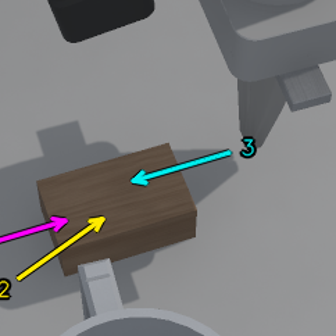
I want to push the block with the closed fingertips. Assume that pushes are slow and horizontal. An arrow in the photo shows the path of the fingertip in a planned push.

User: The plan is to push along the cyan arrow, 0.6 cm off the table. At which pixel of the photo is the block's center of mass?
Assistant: (116, 209)

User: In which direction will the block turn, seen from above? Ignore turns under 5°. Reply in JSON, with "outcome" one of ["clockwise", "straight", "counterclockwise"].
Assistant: {"outcome": "counterclockwise"}
